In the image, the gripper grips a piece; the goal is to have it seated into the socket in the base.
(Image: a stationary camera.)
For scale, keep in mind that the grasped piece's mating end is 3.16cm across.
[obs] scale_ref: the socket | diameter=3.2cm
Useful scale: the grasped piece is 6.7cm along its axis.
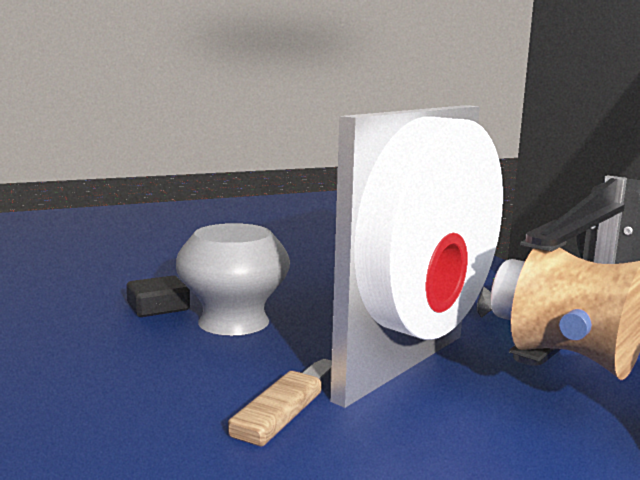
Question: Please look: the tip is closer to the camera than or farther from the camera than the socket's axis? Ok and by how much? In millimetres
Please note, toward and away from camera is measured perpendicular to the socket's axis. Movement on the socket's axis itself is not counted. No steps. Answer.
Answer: farther, 10 mm
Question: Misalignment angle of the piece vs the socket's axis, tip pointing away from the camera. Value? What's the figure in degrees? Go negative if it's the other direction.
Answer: 0
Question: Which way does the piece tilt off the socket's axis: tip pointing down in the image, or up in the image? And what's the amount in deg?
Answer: 0°
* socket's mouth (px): [448, 273]
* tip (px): [503, 287]
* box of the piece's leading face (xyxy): [490, 260, 515, 314]
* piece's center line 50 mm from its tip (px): [600, 311]
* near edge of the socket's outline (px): [435, 269]
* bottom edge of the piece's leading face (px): [497, 315]
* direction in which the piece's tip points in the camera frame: [-0.77, -0.19, 0.61]
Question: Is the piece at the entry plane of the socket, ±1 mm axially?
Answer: no
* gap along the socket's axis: 28 mm
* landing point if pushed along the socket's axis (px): [456, 276]
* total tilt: 0°
